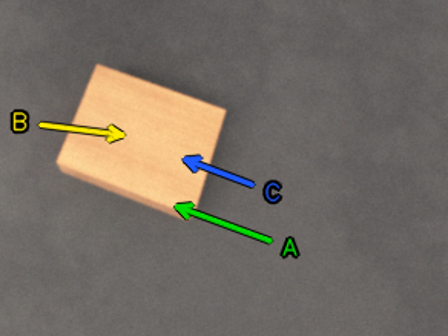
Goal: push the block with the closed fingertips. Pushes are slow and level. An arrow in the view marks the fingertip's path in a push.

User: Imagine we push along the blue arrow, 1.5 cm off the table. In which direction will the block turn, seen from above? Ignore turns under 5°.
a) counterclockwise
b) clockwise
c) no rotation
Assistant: c
